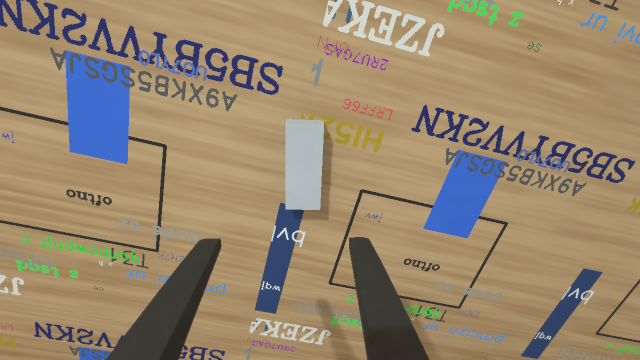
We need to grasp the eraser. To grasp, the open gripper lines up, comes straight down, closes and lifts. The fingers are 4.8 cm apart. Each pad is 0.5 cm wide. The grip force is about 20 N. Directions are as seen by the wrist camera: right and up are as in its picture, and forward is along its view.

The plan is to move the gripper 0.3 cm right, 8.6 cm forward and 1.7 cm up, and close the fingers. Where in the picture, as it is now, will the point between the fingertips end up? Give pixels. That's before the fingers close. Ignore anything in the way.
(304, 189)

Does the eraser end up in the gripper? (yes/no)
yes

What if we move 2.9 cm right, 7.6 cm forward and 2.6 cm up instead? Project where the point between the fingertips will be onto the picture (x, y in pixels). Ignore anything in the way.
(346, 175)

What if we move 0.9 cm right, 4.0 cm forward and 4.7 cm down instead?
(311, 321)

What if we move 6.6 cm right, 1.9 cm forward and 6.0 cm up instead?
(442, 96)

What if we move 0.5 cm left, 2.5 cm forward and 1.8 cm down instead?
(280, 271)

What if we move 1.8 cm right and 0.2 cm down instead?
(332, 246)

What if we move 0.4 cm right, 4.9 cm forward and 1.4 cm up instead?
(303, 197)

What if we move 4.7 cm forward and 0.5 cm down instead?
(294, 234)
